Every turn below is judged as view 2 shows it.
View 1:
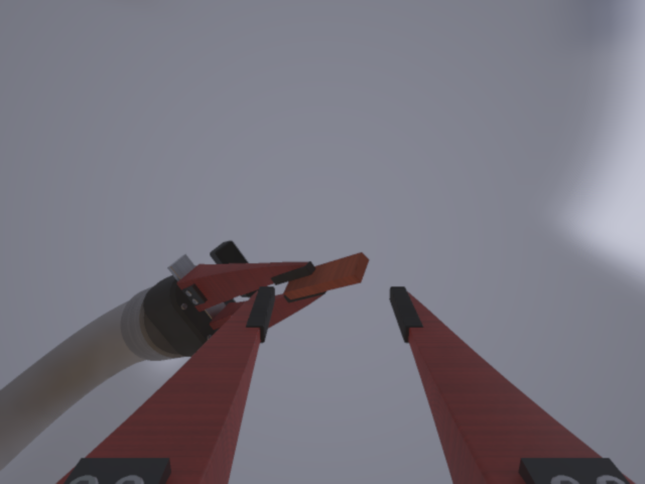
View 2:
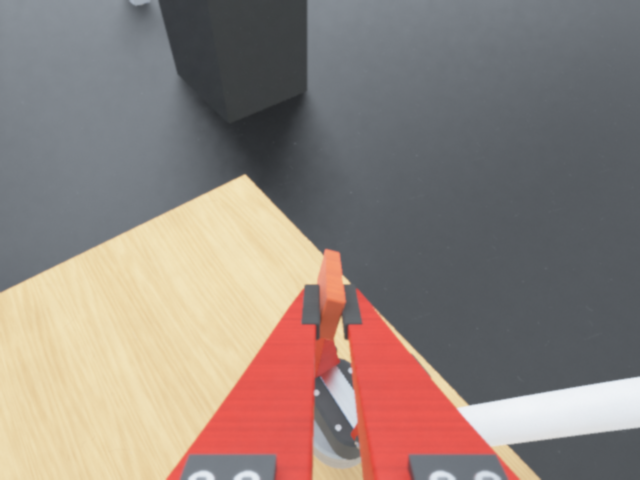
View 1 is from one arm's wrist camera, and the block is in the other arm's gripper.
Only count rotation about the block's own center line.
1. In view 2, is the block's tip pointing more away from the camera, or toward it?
away
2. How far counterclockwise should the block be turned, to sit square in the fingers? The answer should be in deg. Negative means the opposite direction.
15
